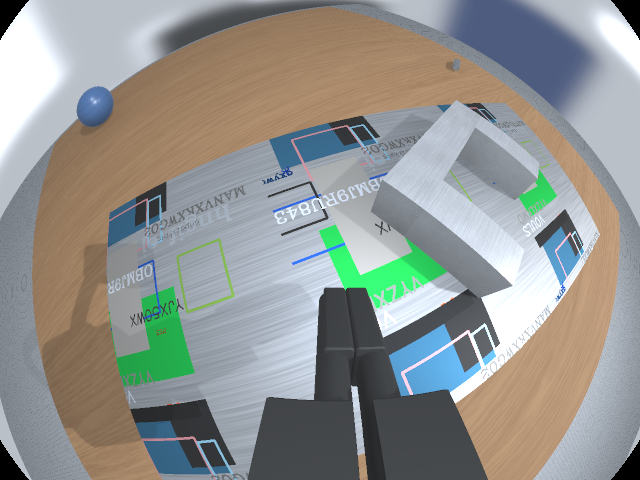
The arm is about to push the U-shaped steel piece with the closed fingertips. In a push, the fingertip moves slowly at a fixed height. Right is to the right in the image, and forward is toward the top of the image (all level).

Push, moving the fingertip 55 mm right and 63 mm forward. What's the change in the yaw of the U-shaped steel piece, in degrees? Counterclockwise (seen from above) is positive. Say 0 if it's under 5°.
0

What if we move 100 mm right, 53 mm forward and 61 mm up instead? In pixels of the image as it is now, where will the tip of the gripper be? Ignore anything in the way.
(550, 150)
